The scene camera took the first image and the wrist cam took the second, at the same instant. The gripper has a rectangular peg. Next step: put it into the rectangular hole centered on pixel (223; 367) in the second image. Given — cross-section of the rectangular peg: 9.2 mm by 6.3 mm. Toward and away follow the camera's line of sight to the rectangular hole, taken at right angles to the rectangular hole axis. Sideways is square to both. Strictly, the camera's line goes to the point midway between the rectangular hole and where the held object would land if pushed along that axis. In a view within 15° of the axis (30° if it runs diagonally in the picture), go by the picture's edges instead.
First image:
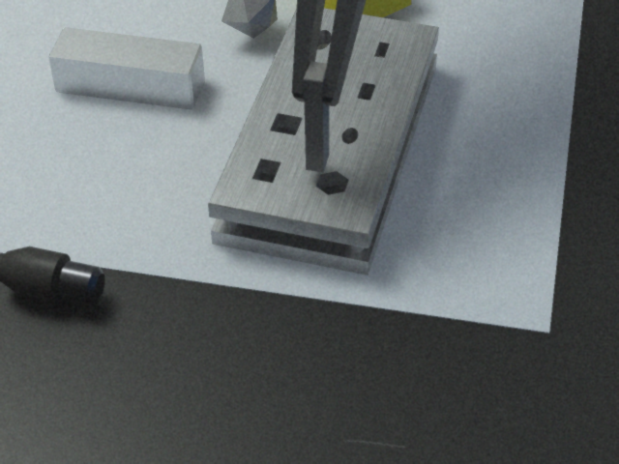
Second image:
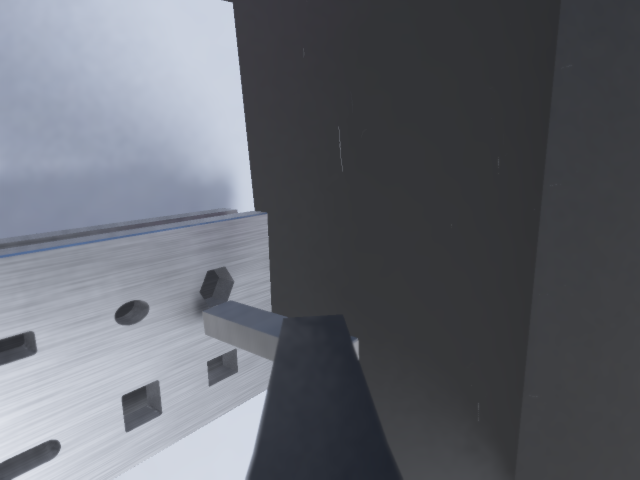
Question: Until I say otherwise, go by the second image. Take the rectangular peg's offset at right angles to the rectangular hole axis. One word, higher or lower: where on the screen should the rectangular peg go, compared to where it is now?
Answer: lower

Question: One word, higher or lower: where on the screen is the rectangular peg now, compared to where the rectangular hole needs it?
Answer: higher

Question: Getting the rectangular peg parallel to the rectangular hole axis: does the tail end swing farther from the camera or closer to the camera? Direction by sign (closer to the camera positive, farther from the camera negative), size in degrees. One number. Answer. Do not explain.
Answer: 0

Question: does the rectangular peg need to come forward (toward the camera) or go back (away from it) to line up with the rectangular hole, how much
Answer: back, 13.5 mm

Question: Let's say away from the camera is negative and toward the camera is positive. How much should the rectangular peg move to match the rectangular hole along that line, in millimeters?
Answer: -13.5 mm
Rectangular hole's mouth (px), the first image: x=266, y=170
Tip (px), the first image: x=317, y=162
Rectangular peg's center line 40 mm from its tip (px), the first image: x=316, y=75
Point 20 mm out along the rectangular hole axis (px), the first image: x=264, y=128
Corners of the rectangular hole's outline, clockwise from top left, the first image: x=260, y=158, x=281, y=162, x=272, y=183, x=251, y=179
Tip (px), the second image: x=217, y=316
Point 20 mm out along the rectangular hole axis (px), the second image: x=273, y=389
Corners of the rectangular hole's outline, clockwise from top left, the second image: x=206, y=361, x=236, y=348, x=238, y=372, x=208, y=387
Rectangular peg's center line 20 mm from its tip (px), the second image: x=271, y=335
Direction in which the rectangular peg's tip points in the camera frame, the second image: [-0.78, -0.11, 0.62]
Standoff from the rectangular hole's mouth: 4.4 mm
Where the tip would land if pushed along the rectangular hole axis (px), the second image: x=207, y=313
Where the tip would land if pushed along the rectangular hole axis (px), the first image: x=317, y=171

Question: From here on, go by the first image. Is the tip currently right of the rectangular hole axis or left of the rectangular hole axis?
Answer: Right

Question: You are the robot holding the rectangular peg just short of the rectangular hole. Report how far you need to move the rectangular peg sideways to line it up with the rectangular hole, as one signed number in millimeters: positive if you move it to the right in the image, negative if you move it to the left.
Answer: -17.8 mm
